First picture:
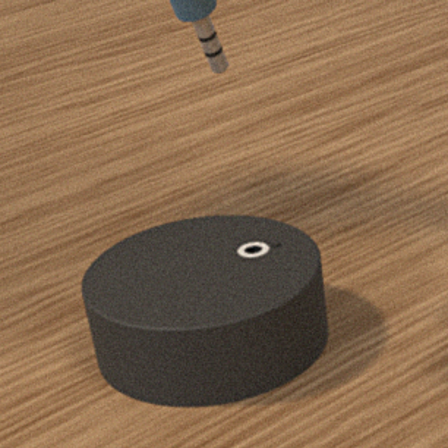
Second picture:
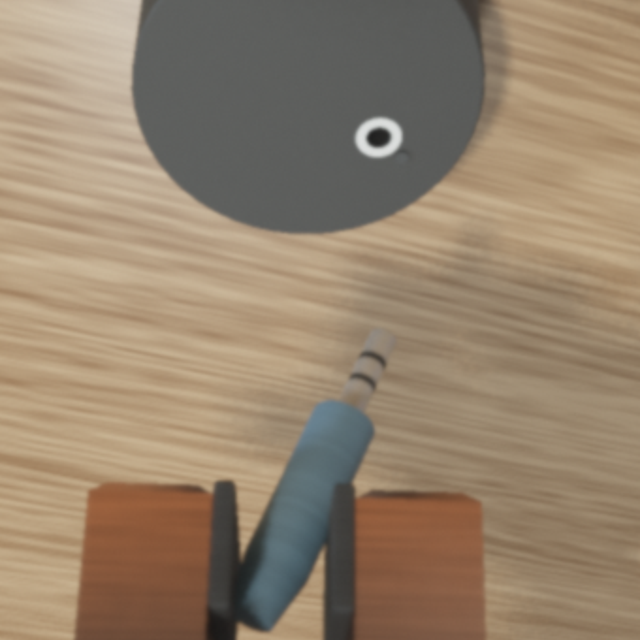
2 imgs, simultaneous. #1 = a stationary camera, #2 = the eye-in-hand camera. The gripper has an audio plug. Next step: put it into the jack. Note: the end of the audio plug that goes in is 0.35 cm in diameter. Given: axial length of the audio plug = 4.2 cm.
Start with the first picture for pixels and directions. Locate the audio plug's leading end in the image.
(220,69)
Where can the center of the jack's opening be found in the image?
(253,249)
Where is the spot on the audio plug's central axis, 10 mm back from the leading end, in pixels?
(203,26)
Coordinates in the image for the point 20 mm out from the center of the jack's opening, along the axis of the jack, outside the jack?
(240,159)
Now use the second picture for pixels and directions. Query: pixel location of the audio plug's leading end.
(384,335)
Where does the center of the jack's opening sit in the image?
(378,137)
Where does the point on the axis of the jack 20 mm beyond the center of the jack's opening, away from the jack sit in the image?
(381,240)
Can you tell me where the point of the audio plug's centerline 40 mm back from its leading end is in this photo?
(257,605)
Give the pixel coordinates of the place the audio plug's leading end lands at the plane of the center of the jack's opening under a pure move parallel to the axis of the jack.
(379,126)
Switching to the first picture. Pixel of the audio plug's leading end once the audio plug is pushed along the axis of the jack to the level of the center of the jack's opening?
(246,248)
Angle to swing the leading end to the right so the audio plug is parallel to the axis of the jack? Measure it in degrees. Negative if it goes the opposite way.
-12
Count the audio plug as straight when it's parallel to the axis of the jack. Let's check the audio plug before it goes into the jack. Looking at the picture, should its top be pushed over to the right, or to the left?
Right
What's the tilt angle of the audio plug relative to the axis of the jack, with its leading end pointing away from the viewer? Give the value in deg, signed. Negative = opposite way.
18
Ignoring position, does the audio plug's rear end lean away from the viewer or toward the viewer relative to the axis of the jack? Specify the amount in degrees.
Toward, 18 deg
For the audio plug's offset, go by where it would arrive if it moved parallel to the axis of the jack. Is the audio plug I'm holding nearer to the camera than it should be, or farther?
It's farther than it should be.
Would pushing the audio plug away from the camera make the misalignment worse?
Yes
